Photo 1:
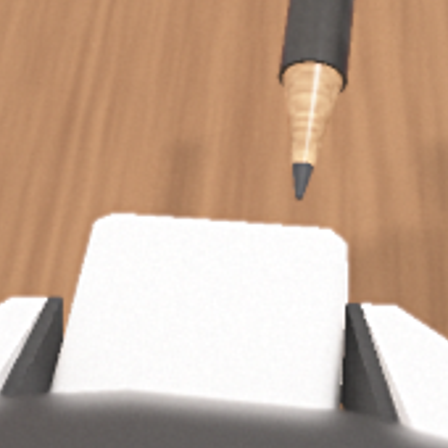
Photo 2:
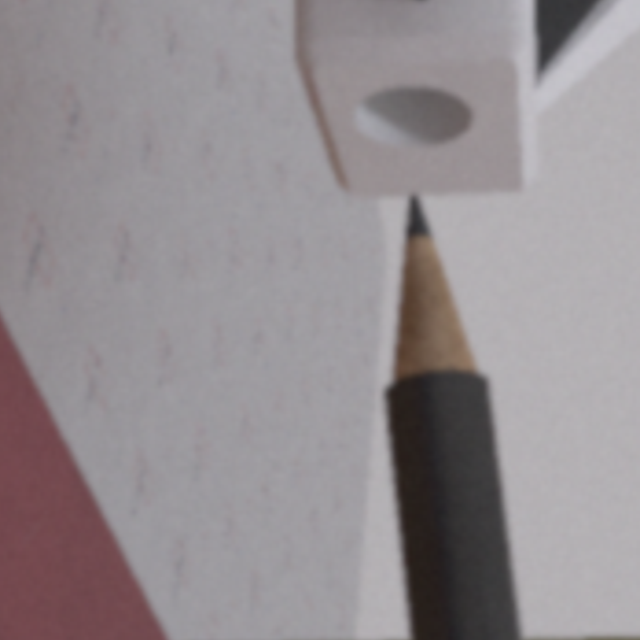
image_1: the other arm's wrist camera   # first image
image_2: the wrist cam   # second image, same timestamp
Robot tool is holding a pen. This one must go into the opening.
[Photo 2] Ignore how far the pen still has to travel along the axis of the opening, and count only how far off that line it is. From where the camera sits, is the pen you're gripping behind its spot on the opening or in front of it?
In front

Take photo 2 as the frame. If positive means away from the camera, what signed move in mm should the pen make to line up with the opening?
+4.6 mm

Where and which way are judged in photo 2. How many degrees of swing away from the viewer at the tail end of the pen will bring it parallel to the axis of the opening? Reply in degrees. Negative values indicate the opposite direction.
+1

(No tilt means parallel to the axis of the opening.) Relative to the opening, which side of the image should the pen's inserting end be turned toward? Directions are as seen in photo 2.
Right

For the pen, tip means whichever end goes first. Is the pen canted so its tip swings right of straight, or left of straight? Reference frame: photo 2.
Left
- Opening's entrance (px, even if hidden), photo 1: (256, 267)
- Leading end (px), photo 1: (299, 198)
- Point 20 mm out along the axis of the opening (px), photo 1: (274, 147)
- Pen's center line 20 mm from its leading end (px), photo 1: (312, 81)
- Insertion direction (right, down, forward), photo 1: [-0.14, 0.80, -0.58]
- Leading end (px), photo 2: (413, 197)
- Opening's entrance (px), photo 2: (413, 118)
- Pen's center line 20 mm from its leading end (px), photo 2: (436, 384)
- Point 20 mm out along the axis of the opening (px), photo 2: (417, 295)
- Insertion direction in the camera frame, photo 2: [-0.04, -0.97, 0.23]
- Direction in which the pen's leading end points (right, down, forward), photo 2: [-0.13, -0.96, 0.23]
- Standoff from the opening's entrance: 11.3 mm
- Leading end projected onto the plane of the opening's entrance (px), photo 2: (411, 95)
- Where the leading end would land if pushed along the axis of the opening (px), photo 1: (290, 268)
